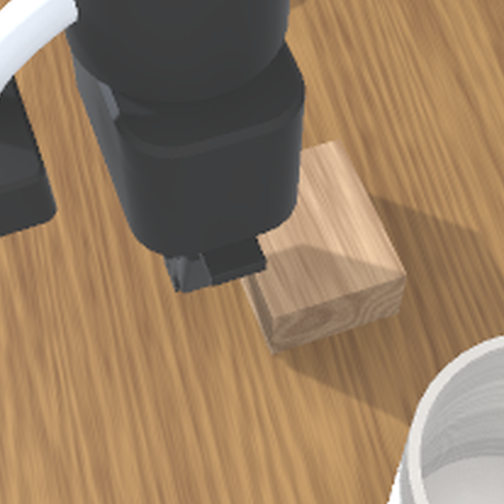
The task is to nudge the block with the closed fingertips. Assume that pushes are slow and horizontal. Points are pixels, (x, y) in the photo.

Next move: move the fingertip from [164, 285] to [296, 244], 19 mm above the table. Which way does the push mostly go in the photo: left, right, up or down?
right

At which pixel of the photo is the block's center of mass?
[306, 245]

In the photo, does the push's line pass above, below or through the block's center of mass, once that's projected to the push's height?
Through it

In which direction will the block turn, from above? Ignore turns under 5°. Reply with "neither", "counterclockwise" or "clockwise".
neither
